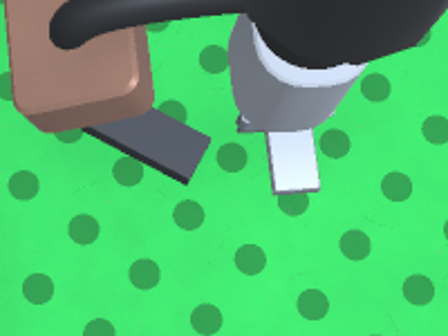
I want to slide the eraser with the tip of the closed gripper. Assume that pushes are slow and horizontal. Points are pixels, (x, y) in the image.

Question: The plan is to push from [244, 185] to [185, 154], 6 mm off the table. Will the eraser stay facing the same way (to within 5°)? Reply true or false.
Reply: true

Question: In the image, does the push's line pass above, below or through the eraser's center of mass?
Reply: Through it

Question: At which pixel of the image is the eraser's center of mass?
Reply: [145, 134]
